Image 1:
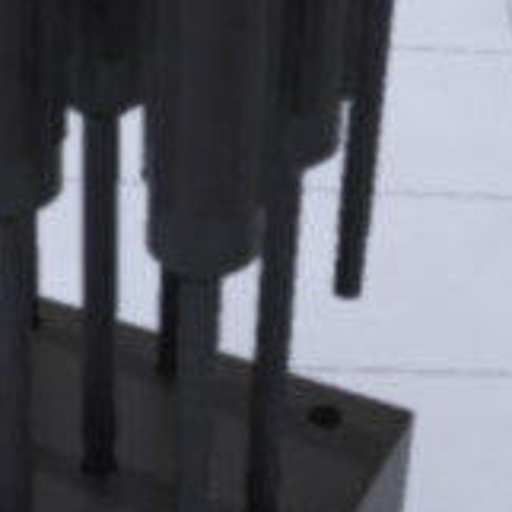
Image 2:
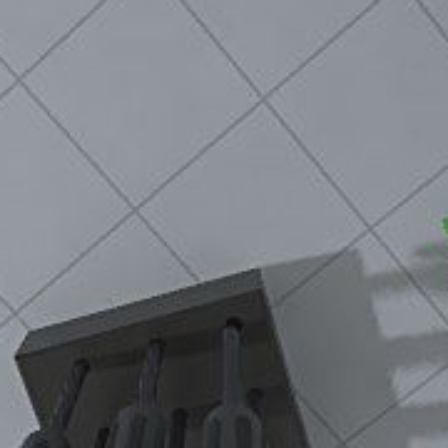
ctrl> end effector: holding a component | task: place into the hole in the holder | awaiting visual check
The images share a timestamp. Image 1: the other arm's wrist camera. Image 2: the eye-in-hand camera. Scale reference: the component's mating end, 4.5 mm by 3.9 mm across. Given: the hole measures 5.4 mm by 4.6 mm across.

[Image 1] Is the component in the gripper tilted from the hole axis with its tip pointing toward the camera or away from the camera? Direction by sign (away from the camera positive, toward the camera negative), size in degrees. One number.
0

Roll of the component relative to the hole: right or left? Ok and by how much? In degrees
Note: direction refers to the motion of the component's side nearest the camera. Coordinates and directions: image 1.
Hard to tell from this view: probably between 35° left and 1° right. A closer look or another angle would help.

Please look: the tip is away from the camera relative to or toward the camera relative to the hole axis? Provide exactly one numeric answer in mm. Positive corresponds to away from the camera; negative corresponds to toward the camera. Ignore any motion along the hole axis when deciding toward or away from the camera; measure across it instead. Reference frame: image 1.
3.4

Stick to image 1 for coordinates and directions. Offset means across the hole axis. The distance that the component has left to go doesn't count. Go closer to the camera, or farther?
Closer.

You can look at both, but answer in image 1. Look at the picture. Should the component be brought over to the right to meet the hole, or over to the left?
left

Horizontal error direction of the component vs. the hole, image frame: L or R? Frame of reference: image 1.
R
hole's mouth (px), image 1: (325, 416)
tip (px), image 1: (346, 292)
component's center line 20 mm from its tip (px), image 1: (359, 166)
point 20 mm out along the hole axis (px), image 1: (336, 299)
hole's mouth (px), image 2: (233, 324)
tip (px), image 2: (230, 333)
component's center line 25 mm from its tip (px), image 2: (231, 366)
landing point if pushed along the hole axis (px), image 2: (230, 312)
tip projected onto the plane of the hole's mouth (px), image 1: (336, 401)
